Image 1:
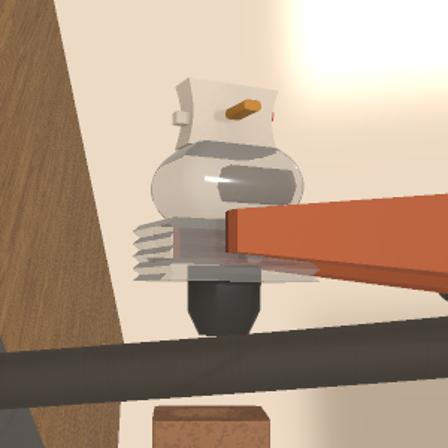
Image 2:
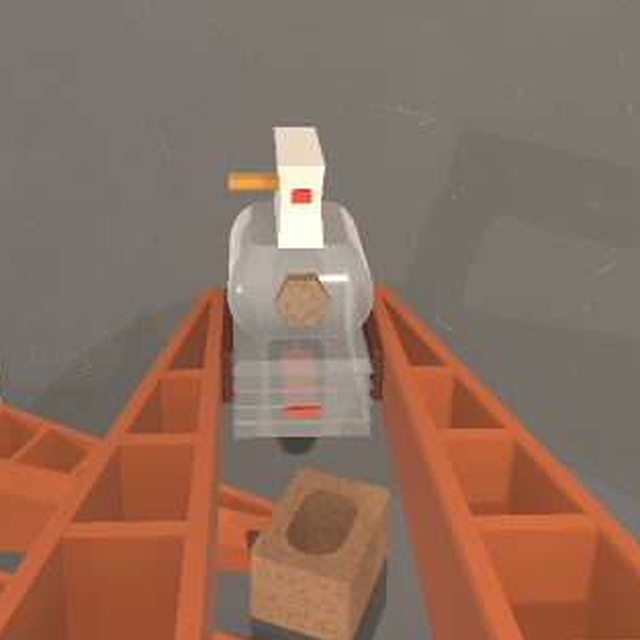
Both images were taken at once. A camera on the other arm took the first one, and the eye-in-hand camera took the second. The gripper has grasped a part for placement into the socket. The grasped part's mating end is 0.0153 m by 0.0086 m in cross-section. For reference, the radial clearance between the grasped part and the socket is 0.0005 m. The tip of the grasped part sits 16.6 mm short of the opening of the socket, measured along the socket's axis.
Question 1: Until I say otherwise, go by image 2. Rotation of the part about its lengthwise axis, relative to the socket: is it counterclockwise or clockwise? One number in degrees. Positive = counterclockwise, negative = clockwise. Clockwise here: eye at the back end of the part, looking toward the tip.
24

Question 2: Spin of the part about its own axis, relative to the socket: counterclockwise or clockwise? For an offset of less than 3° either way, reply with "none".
counterclockwise

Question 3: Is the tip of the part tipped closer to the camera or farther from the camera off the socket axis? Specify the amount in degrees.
1° farther

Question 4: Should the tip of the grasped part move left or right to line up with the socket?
right

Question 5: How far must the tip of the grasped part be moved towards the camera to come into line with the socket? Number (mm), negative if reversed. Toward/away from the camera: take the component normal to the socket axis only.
-1.1

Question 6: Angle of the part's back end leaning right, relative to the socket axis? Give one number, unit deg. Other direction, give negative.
0
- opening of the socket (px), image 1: (209, 412)
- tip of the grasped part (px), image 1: (223, 334)
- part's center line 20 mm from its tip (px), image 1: (225, 233)
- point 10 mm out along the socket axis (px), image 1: (209, 365)
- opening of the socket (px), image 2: (323, 520)
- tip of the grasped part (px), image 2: (295, 434)
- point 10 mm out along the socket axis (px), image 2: (323, 467)
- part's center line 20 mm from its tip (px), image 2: (296, 319)
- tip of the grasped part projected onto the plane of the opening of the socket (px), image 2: (295, 524)
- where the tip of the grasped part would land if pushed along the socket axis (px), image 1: (222, 416)
